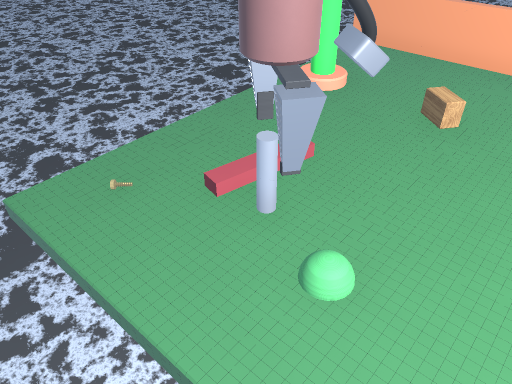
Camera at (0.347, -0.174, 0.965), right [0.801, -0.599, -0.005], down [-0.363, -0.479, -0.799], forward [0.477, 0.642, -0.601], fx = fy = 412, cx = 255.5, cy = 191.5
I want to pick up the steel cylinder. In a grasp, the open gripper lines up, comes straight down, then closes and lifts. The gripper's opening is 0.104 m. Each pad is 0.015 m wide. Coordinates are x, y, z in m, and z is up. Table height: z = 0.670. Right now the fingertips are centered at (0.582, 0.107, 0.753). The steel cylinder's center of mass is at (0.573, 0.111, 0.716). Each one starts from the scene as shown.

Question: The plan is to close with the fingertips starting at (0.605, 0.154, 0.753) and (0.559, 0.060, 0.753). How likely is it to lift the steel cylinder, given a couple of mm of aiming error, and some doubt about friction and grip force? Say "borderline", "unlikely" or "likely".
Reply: likely

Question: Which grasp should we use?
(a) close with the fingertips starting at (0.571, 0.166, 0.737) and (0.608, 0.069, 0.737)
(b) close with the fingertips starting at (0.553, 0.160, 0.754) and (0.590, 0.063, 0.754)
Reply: (b)

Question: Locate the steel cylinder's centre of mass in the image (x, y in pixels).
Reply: (266, 173)

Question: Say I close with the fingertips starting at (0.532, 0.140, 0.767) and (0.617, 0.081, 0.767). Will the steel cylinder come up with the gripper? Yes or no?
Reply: No

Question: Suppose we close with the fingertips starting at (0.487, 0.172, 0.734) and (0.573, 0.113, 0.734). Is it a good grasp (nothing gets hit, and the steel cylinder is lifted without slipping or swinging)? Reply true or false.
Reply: false

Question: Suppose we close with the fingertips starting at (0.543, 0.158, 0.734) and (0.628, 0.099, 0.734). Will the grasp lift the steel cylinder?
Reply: No
